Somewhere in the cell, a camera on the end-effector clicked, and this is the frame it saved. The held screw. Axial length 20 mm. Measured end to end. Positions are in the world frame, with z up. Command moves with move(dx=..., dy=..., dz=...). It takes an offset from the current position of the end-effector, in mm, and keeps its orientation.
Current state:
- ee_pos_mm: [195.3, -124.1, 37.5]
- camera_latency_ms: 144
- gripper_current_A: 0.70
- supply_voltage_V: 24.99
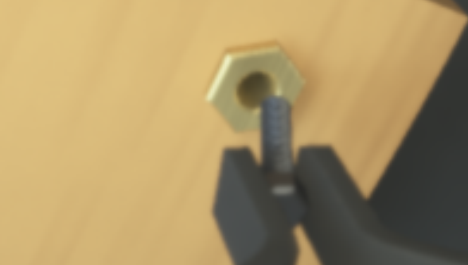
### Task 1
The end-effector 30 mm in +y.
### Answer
move(dx=0.0, dy=30.0, dz=0.0)
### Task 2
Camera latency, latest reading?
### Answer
144 ms
